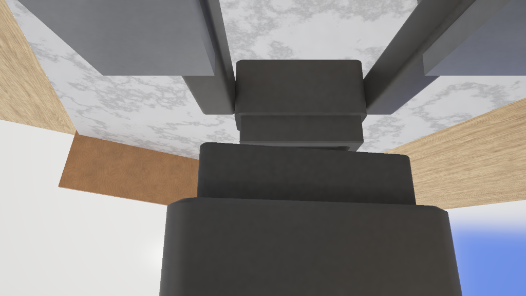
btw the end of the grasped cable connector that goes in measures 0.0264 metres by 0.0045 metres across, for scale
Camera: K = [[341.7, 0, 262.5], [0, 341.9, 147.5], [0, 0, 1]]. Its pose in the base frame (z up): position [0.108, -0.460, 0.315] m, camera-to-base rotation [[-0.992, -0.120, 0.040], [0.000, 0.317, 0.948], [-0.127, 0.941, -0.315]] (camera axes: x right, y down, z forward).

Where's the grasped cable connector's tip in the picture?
x=307, y=153

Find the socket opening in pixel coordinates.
x=299, y=149

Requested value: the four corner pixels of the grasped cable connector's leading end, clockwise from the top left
x=200, y=140, x=413, y=154, x=393, y=164, x=199, y=152

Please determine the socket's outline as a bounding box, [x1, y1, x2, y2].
[250, 146, 348, 152]

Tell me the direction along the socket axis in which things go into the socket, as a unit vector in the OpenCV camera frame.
[0.00, -0.95, 0.32]

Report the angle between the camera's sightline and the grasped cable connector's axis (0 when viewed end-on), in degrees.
72.3°

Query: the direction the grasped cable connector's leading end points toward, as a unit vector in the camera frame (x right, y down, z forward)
[0.00, -0.95, 0.32]

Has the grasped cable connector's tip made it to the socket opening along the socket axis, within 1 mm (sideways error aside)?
no

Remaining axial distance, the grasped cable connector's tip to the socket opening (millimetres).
16.8 mm

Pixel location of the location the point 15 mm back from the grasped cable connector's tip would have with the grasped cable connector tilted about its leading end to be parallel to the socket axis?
x=312, y=282

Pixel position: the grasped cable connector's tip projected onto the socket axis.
x=302, y=210

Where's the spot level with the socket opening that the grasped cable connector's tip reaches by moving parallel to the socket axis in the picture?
x=302, y=40

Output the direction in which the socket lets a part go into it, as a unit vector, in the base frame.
[0.13, 0.00, -0.99]

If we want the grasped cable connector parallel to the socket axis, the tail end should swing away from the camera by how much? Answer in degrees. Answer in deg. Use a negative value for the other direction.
0.0

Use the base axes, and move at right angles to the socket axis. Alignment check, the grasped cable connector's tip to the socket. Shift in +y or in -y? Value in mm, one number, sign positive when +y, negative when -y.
48.2

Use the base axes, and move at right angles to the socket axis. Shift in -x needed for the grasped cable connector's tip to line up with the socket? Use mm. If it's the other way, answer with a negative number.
4.6

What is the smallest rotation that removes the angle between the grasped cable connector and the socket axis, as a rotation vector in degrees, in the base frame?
[0, 0, 0]

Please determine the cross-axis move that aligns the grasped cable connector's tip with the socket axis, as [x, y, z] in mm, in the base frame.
[-4.6, 48.2, -0.4]

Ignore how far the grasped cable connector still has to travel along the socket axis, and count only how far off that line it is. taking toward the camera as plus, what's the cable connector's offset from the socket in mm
+48.4 mm

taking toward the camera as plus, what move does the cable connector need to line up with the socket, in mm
-48.4 mm

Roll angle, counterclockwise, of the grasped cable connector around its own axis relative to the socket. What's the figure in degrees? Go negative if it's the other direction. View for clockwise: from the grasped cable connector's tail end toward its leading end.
-11.1
